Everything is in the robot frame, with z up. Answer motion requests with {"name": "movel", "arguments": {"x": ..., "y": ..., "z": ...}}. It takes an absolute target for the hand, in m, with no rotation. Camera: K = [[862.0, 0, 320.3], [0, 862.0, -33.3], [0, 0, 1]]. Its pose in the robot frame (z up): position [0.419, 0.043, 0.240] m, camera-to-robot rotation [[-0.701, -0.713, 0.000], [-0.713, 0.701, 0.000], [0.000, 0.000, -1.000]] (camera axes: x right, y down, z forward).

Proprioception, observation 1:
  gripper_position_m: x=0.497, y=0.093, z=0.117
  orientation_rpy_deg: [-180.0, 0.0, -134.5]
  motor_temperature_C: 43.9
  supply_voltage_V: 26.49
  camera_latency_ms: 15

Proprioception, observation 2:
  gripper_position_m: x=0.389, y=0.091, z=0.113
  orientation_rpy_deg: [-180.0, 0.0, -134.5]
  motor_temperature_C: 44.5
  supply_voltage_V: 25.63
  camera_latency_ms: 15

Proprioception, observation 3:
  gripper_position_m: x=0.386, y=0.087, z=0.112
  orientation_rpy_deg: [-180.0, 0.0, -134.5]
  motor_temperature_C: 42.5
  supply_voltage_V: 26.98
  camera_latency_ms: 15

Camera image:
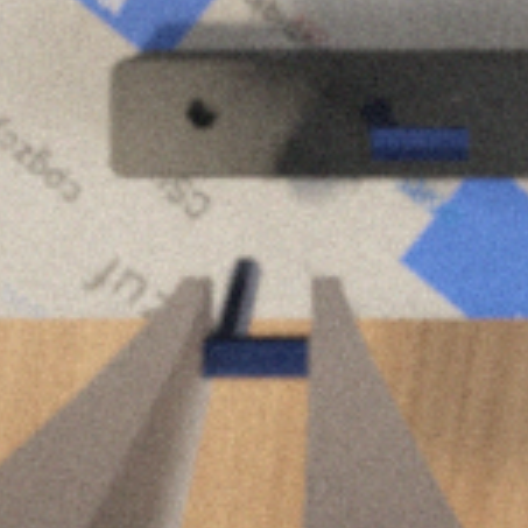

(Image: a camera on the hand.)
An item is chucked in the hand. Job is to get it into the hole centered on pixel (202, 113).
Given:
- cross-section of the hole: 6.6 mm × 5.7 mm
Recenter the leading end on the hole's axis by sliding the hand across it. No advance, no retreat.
{"name": "movel", "arguments": {"x": 0.411, "y": 0.075, "z": 0.112}}
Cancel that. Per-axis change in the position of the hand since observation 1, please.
x=-0.111, y=-0.006, z=-0.005
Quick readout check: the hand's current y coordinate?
0.087
